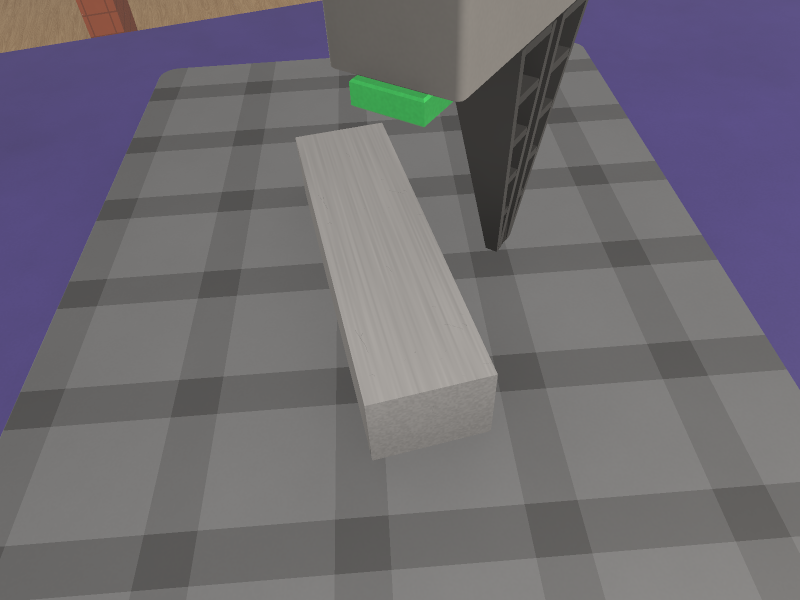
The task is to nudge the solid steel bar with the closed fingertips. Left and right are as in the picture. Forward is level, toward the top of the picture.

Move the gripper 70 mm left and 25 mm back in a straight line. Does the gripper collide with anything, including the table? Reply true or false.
true
